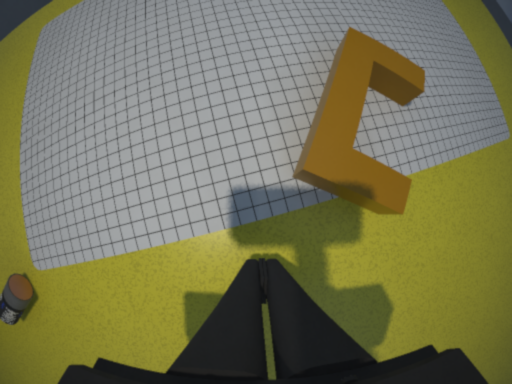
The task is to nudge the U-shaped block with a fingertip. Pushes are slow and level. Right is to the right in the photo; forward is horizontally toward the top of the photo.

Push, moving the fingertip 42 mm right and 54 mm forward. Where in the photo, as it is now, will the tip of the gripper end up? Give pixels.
[340, 165]

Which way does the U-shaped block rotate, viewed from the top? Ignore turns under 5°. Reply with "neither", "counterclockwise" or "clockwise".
neither

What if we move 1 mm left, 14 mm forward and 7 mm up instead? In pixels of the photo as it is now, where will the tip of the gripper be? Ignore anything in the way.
[259, 245]

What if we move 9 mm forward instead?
[261, 253]
